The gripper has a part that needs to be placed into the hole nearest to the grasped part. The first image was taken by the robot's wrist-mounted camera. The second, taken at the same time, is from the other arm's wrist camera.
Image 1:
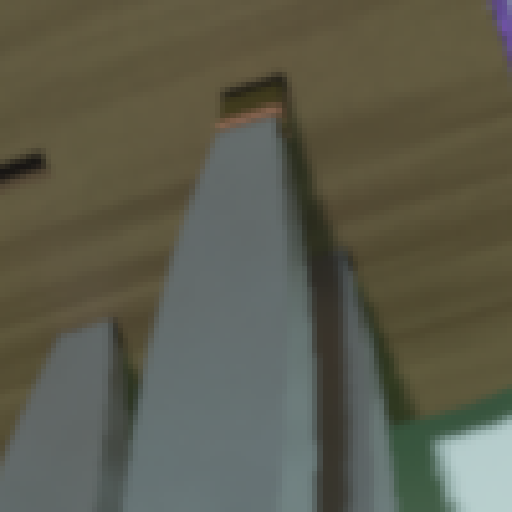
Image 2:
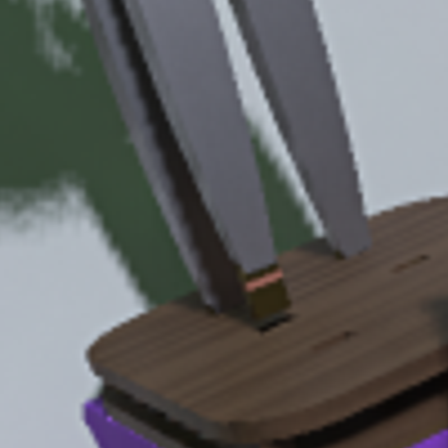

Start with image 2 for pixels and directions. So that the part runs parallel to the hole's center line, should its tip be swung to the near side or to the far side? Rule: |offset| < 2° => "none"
Far side
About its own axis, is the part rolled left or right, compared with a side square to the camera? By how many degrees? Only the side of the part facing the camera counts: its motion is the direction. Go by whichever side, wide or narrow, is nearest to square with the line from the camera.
Hard to tell from this view: somewhere between 5.0° right and 60.0° right. I'd look again from closer, or from another side.
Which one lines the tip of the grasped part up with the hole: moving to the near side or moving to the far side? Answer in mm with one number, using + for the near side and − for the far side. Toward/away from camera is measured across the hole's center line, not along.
0
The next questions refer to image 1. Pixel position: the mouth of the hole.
(256, 96)
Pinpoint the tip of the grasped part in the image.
(255, 102)
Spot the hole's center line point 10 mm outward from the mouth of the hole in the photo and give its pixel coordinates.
(250, 162)
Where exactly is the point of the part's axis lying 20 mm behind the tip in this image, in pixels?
(240, 271)
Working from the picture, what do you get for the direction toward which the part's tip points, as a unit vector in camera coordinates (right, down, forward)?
[-0.02, -0.64, 0.77]
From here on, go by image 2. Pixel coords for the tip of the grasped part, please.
(272, 313)
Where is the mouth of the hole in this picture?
(275, 323)
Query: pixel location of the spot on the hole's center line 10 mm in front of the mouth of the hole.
(244, 230)
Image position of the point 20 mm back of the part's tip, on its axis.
(210, 124)
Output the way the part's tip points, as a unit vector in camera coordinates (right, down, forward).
[0.31, 0.95, -0.04]
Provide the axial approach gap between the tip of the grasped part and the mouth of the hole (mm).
1
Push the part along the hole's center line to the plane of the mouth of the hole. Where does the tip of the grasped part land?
(276, 323)
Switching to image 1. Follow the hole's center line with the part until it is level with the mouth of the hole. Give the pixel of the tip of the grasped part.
(256, 95)
